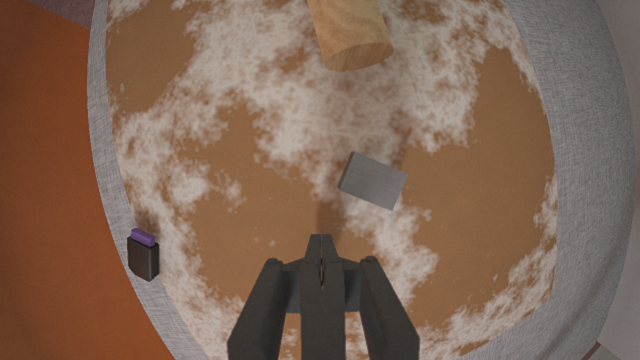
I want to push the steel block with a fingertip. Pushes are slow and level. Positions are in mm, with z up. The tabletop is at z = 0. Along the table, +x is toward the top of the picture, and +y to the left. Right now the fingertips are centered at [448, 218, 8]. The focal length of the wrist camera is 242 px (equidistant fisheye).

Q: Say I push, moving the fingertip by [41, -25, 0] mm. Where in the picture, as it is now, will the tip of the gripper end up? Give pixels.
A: [364, 181]

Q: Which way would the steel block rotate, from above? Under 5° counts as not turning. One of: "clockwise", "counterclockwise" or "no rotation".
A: clockwise
